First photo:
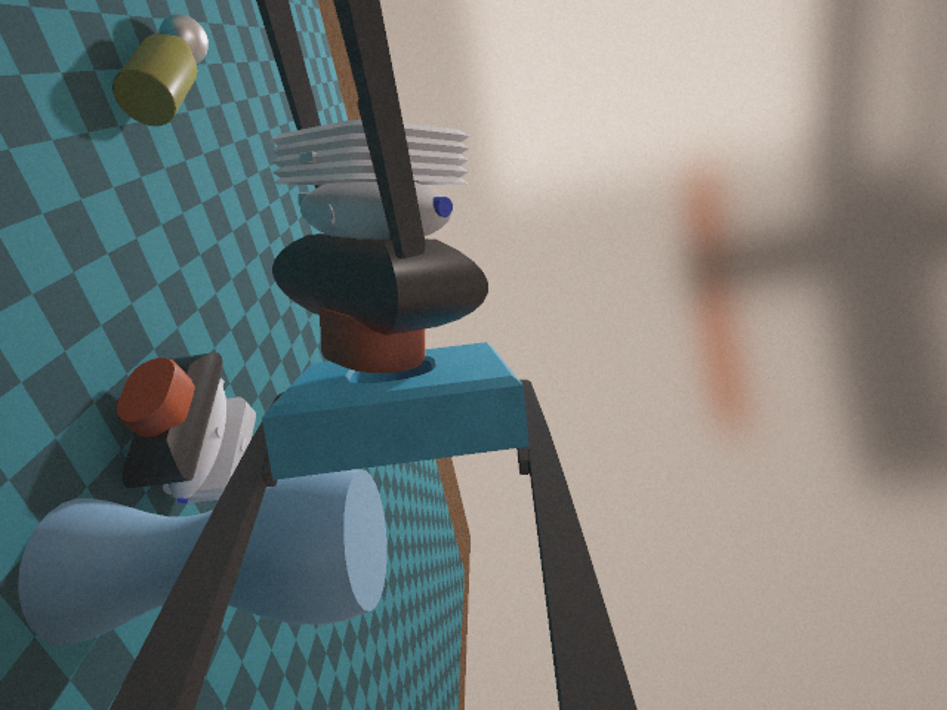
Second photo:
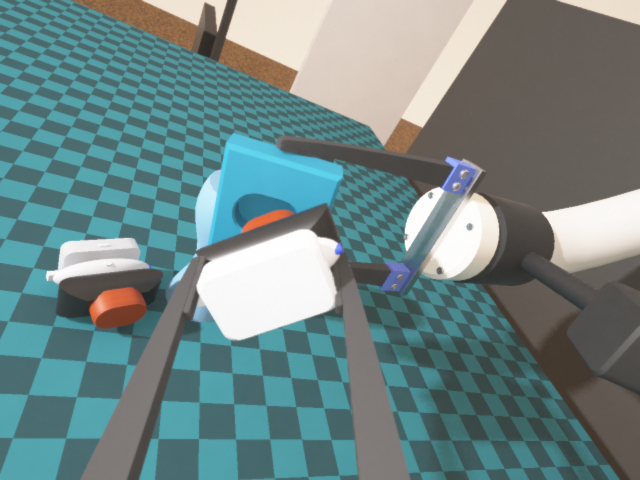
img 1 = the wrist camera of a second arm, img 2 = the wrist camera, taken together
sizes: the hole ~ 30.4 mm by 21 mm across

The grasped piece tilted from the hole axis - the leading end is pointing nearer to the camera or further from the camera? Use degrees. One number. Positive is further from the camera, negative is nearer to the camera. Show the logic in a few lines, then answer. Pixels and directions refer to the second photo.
If it were straight, the grasped piece would be seen about 31° from end-on
It's seen about 25° from end-on
Its back end leans 31 - 25 = 6° nearer to the camera, so its leading end points further from the camera
=> 6

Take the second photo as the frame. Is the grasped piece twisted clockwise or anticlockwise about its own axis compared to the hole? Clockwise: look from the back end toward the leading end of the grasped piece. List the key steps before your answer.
Across its leading end, its midline runs from [245, 242] to [301, 222]
Matched to the hole, that would run from [243, 225] to [302, 239]
So it's rolled about 36° anticlockwise
=> anticlockwise

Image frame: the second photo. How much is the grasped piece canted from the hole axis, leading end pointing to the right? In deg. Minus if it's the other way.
-4

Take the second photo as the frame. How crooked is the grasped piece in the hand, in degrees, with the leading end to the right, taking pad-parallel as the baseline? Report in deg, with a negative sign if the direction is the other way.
-4

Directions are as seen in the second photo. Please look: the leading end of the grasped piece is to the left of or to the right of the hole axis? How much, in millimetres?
right, 4.8 mm

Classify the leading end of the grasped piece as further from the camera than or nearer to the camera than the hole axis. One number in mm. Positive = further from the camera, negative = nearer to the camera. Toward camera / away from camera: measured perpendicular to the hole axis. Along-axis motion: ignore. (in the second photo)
3.9

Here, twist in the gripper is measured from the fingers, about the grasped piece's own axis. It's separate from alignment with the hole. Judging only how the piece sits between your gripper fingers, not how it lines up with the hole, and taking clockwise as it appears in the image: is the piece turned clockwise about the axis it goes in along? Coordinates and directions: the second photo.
No
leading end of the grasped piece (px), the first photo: [372, 358]
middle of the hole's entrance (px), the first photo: [391, 368]
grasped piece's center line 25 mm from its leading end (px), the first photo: [369, 256]
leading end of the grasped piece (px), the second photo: [273, 232]
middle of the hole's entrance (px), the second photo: [266, 218]
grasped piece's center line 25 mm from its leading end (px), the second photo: [271, 258]
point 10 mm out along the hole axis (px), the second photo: [263, 229]
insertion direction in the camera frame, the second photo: [0.04, -0.52, 0.85]
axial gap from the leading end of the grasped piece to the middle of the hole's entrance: 4.0 mm
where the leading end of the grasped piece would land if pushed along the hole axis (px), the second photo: [274, 228]
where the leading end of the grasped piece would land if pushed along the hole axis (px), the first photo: [374, 373]
